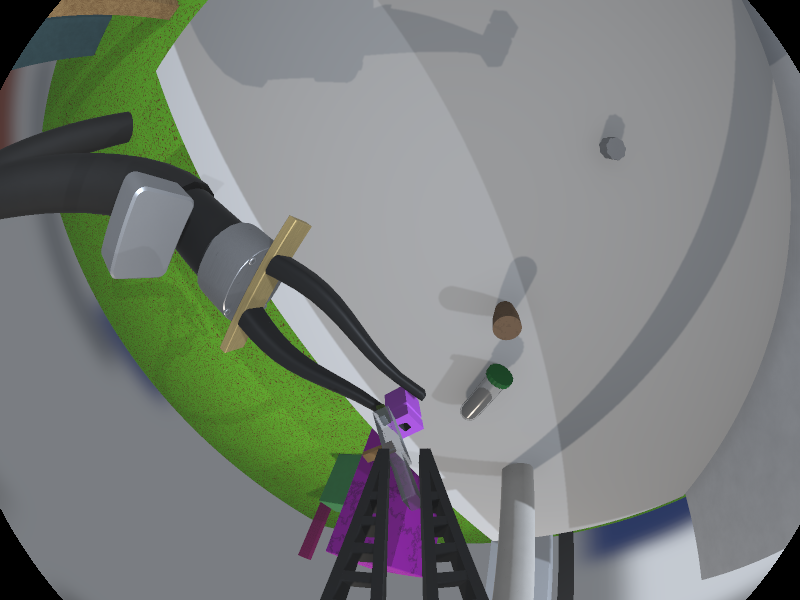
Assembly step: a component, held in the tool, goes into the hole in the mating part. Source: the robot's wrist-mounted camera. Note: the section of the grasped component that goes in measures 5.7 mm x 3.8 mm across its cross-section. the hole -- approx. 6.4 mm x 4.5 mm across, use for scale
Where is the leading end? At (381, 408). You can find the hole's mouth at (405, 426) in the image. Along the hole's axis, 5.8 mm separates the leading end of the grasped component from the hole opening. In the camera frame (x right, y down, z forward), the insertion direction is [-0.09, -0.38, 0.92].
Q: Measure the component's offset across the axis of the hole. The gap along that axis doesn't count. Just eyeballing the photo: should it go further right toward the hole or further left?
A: It should go further right.
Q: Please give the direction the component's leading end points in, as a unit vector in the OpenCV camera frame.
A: [-0.25, -0.28, 0.93]
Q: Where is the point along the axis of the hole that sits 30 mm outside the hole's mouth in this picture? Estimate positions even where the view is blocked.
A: (411, 476)
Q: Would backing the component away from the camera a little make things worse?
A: No
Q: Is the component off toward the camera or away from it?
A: toward
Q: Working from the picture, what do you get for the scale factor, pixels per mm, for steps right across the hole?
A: 2.0
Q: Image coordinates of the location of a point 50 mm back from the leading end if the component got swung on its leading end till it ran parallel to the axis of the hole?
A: (386, 512)
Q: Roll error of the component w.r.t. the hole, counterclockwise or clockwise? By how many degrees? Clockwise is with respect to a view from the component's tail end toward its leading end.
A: Hard to tell from this view: probably between 27° clockwise and 5° counterclockwise. A closer look or another angle would help.
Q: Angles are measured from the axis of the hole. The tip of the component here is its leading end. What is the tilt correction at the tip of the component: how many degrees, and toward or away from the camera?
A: 5° toward the camera
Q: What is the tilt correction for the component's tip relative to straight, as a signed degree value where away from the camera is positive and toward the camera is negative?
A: -5°
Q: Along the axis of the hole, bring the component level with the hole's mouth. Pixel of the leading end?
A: (381, 399)
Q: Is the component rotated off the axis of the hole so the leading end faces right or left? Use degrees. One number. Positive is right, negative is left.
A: -10
